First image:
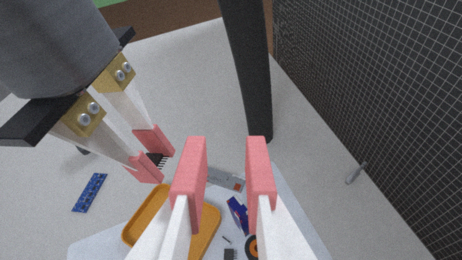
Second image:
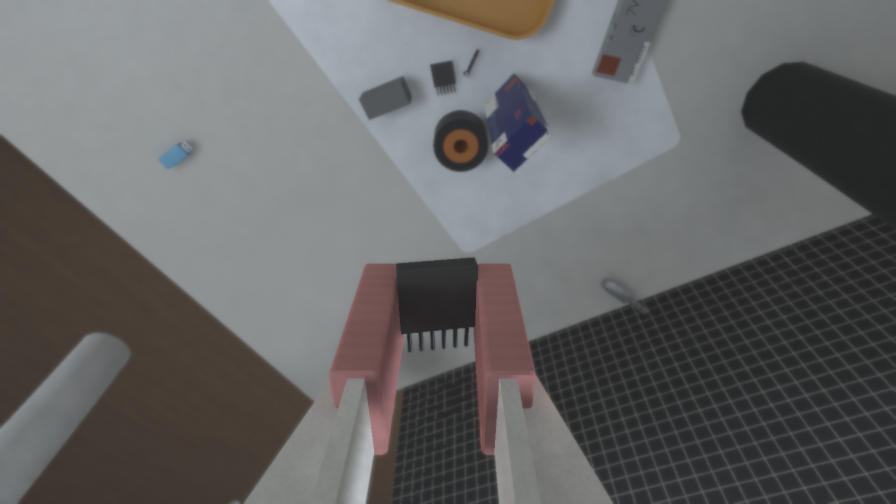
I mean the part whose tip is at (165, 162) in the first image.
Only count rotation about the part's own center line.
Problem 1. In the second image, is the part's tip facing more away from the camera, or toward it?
away
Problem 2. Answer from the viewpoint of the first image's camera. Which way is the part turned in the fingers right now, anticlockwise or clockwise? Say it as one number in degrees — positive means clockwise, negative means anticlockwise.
9
